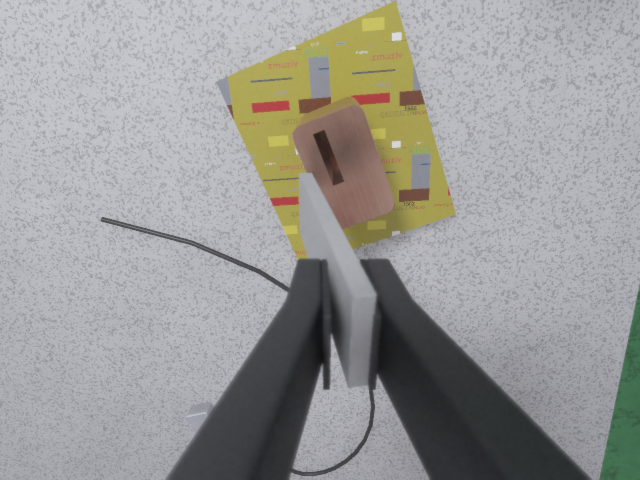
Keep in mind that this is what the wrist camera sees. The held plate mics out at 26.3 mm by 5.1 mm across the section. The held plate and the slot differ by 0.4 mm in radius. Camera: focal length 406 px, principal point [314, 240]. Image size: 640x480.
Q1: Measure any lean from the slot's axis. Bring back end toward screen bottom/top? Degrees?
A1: Toward screen top, 2.9°
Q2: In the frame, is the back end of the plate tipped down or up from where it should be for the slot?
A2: down
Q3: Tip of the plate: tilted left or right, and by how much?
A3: Left by 11.5°
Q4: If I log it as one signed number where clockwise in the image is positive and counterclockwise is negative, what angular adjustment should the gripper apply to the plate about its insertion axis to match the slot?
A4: -21.8°
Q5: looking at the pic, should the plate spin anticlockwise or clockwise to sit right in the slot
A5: anticlockwise
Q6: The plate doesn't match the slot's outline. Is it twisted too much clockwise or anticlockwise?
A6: clockwise
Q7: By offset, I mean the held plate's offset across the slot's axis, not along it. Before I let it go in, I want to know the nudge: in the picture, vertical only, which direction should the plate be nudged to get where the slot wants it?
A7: Up
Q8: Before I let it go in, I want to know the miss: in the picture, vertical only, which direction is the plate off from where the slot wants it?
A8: Down
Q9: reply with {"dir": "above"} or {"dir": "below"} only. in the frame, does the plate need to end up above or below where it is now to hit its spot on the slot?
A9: {"dir": "above"}
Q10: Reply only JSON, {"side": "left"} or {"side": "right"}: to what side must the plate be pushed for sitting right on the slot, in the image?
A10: {"side": "right"}
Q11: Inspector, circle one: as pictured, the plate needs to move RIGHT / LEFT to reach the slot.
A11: Right
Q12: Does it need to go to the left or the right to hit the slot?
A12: right
